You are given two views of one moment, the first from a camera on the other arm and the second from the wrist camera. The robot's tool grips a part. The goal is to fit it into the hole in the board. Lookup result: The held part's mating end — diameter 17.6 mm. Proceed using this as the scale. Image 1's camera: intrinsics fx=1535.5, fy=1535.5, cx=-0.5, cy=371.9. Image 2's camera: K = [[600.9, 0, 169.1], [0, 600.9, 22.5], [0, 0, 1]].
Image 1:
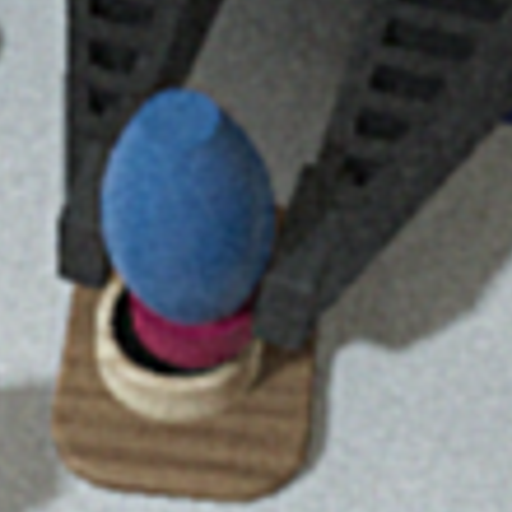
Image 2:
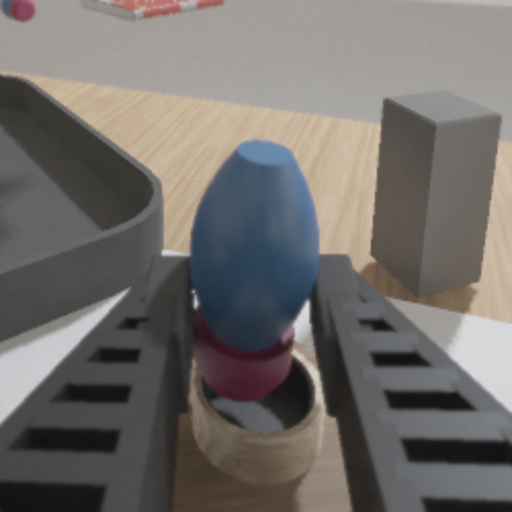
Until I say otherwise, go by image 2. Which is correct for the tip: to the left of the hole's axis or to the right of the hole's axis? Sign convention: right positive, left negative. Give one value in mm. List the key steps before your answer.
Tip at [237, 372], hole at [257, 382]
Gap along the axis ≈ 0.7 mm
Pushed straight in, it lands at [237, 375]
Its miss has a component of 20.6 px left
Scale that way ≈ 5.7 px/mm
Offset = 20.6 / 5.7 = 3.6 mm
=> -3.6
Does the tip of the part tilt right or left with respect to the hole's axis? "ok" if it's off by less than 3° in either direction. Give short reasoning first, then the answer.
Tip at [237, 372]
30 mm back along its center line: [256, 222]
If it were straight, that would be at [242, 221]
The difference has a component of 14.2 px right
At about 6.03 px/mm, that's 14.2 / 6.03 = 2.4 mm
Its back end leans asin(2.4 / 30) = 5° that way, so its tip points left
=> left
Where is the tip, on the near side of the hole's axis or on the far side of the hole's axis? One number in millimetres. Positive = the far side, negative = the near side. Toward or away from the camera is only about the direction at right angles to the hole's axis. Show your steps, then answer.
Image 2: tip at [237, 372], hole at [257, 382]
Image 1: tip at [200, 330], hole at [178, 319]
Let g be the gap along the axis, d the offset away from image 2's camera, and s the offset to the right in image 2
s ≈ -3.6 mm
In image 2 it looks 1.2 mm out along the axis: 0.72 g + 0.69 d + 0.01 s = 1.2
In image 1 it looks -1.5 mm out along the axis: 0.57 g - 0.78 d + 0.28 s = -1.5
Solving: g = 0.7 mm, d = 1.1 mm
=> 1.1
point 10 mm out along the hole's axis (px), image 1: [179, 278]
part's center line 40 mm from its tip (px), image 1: [180, 135]
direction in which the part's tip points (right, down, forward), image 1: [0.17, 0.55, 0.82]
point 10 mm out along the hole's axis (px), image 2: [259, 334]
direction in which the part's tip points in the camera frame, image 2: [-0.08, 0.97, 0.23]
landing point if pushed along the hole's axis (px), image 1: [200, 333]
